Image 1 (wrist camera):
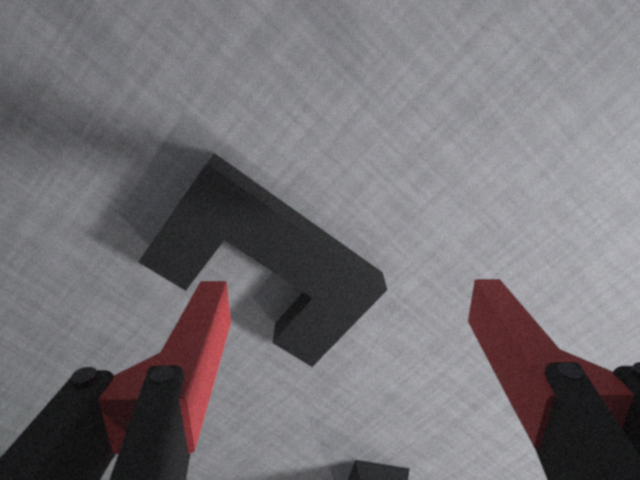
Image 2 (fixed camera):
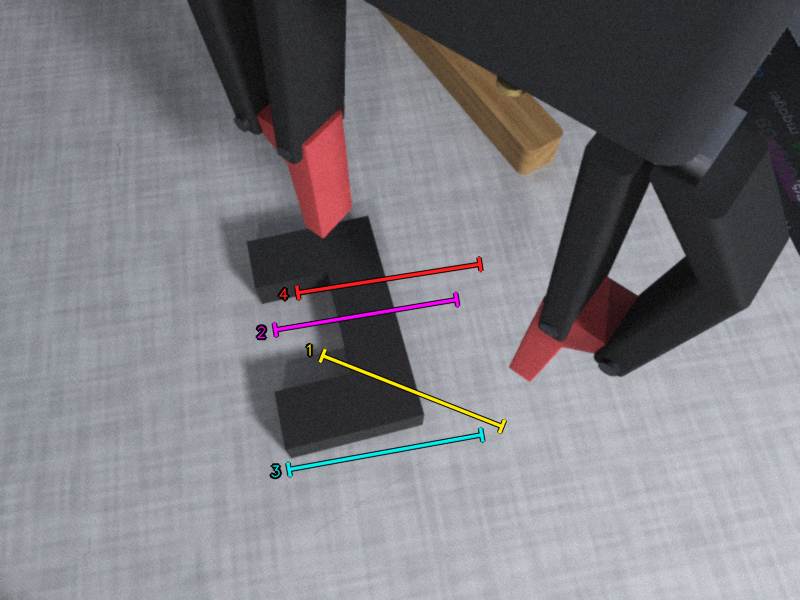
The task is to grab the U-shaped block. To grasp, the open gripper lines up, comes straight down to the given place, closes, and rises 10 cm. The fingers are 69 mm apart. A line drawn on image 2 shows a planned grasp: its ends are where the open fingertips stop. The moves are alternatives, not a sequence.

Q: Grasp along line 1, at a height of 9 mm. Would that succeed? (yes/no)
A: yes

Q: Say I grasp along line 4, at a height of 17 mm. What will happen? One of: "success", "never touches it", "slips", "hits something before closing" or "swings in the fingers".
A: never touches it

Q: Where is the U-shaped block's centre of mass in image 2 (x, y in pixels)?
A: (342, 327)

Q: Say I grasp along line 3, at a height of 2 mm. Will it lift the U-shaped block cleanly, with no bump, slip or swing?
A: No.
